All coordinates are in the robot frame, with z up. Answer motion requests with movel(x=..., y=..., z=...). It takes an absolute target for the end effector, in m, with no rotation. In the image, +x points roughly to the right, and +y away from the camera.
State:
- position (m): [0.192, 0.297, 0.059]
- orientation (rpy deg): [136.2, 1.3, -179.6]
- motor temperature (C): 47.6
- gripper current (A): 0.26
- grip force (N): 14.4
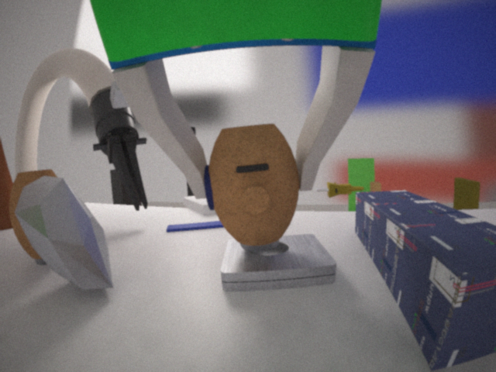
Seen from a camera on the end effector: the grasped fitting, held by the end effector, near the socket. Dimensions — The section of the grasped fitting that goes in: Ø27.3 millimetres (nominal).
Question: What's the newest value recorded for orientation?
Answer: [136.2, 1.3, -179.6]
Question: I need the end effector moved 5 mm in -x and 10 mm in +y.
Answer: movel(x=0.187, y=0.307, z=0.059)
